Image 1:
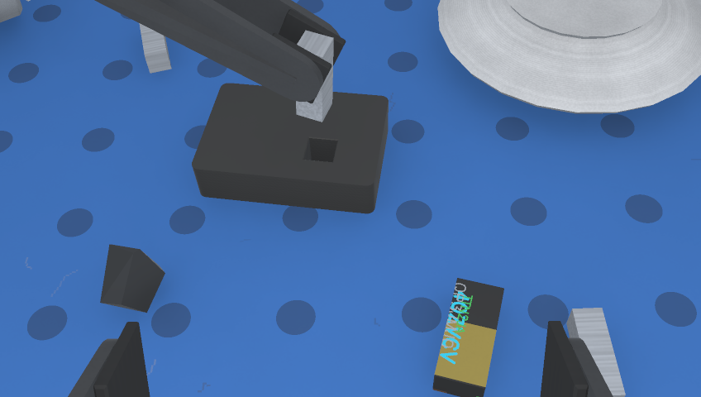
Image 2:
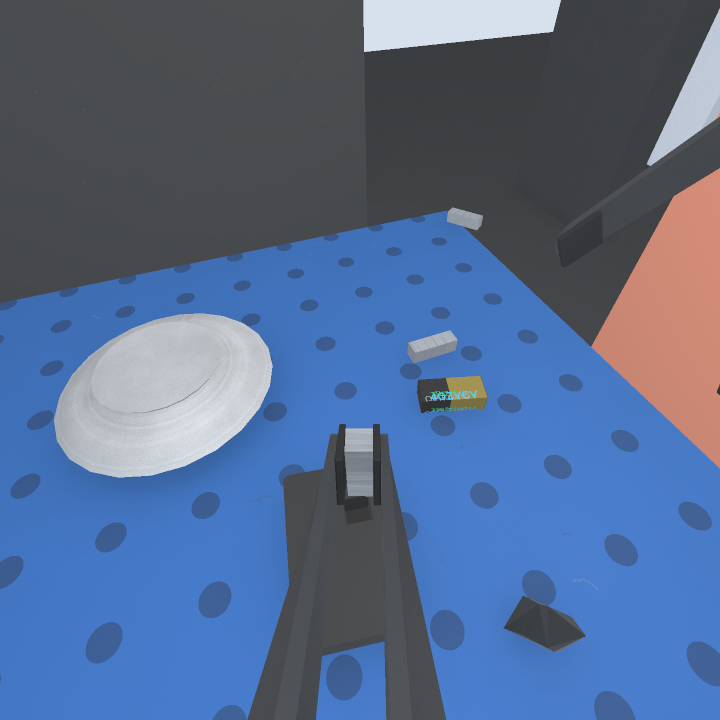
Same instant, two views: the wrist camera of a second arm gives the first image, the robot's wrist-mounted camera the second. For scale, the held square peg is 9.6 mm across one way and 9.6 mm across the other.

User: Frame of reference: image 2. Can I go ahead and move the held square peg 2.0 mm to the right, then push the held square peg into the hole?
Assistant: Not yet. That move goes the wrong way. Tilt the held square peg's top 4° toward the viewer, pivoting on its tip. Turn it 11° anticlockwise, as seen from its top. Move the held square peg 2.0 mm to the left. Then push it straight in.
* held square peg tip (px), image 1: (314, 108)
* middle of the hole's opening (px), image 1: (320, 149)
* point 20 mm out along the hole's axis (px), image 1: (317, 111)
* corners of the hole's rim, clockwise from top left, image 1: (309, 137), (337, 140), (332, 161), (303, 159)
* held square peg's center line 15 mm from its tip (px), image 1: (314, 77)
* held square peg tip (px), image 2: (360, 484)
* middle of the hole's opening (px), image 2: (357, 509)
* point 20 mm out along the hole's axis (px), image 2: (356, 488)
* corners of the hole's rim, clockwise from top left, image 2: (343, 499), (367, 494), (372, 518), (347, 524)
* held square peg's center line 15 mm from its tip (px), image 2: (359, 463)
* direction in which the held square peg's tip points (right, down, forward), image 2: [0.01, 0.74, 0.68]
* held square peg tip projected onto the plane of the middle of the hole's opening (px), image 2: (362, 508)
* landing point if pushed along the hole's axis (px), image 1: (318, 153)
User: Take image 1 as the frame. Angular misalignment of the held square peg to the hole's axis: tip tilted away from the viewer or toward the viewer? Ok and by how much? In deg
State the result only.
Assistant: 2° away
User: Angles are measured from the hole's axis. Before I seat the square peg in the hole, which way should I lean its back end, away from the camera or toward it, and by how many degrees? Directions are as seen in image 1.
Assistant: Away from the camera, by 2 degrees.
